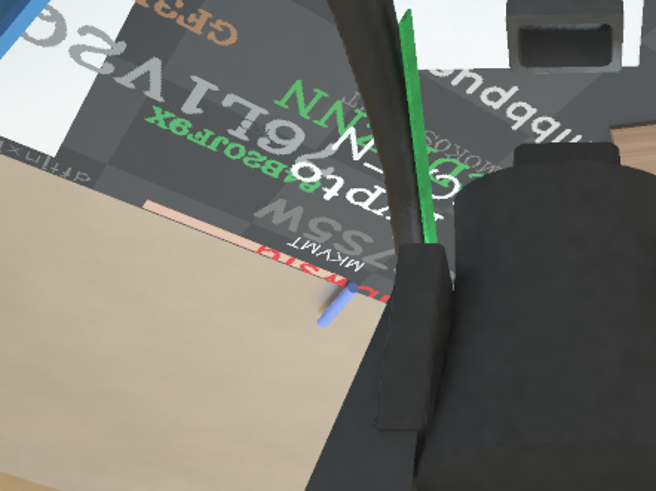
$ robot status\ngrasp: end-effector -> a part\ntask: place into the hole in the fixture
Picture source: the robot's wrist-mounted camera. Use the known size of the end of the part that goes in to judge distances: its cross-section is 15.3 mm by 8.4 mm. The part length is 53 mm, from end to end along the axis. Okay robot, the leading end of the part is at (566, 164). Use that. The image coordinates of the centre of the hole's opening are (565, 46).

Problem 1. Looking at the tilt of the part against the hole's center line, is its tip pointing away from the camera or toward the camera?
away
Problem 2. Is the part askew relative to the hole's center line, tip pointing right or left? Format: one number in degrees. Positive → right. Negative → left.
0
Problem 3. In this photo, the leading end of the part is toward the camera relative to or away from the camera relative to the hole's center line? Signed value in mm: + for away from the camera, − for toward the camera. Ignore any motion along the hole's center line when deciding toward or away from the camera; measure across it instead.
0.2
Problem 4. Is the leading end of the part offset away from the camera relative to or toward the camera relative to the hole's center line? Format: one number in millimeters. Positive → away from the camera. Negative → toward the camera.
0.2
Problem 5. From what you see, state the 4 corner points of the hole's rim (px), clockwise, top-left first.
(515, 25), (614, 23), (612, 66), (519, 67)
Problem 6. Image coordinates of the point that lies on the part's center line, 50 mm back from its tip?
(570, 458)
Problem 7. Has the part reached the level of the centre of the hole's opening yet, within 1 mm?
no
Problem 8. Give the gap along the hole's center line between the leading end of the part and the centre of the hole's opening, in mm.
26.2 mm
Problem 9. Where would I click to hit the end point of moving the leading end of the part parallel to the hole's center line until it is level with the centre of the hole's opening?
(565, 47)
